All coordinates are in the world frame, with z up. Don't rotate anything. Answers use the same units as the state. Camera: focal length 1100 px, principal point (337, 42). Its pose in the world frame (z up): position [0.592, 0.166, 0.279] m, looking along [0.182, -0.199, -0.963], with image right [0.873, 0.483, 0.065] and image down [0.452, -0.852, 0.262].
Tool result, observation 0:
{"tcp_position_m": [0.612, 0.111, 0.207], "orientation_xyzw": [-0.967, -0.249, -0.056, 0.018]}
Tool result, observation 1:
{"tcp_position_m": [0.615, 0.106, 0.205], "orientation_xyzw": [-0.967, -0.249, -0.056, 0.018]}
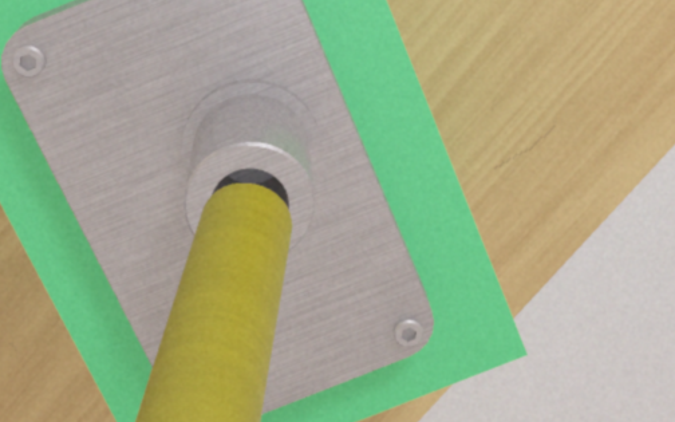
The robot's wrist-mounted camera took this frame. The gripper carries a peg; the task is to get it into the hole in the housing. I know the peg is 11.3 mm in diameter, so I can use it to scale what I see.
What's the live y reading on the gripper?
0.106 m
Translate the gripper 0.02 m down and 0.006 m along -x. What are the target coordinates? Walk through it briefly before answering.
Now at [0.615, 0.106, 0.205]
Move by [-0.006, 0.000, -0.020]
x: 0.615 - 0.006 = 0.609
y: 0.106 + 0.000 = 0.106
z: 0.205 - 0.020 = 0.185
=> [0.609, 0.106, 0.185]
